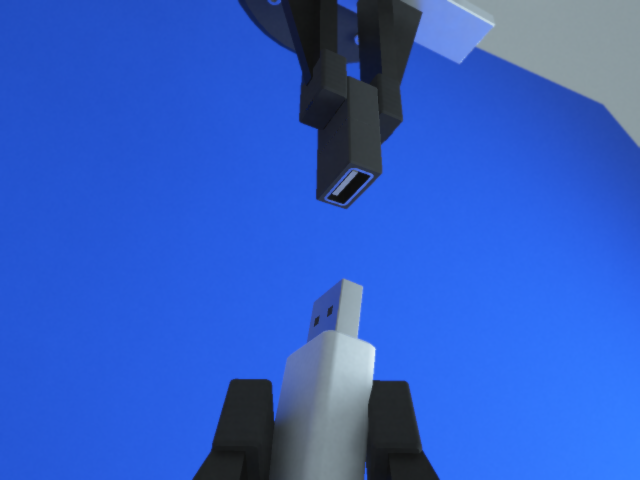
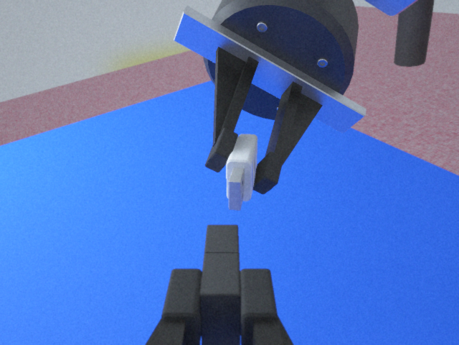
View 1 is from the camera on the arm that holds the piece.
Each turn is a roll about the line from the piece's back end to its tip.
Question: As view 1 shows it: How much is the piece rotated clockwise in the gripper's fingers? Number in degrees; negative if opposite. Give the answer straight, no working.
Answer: 29
